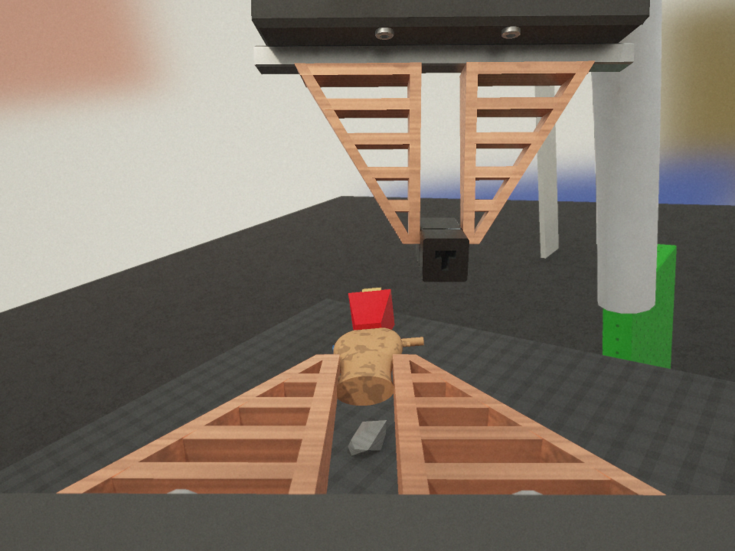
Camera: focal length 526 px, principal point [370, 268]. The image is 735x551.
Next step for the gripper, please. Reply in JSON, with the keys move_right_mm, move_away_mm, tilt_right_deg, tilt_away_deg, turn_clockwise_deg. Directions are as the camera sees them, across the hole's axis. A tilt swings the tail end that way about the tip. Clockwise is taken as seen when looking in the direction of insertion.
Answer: {"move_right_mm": 21.9, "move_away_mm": -6.4, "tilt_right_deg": 1, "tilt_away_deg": 0, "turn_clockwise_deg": 6}
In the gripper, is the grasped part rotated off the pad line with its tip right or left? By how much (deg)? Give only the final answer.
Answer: Right, 1°
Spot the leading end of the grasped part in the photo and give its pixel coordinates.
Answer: [372, 296]
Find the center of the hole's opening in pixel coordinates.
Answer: [445, 260]
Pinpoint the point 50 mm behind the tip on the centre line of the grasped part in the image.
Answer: [364, 390]
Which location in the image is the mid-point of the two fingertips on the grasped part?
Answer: [366, 363]
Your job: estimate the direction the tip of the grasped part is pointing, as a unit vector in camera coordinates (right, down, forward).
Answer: [0.04, -0.31, 0.95]
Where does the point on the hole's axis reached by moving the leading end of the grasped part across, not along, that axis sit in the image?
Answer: [446, 262]
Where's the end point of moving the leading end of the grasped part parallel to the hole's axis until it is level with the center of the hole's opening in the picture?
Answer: [372, 294]
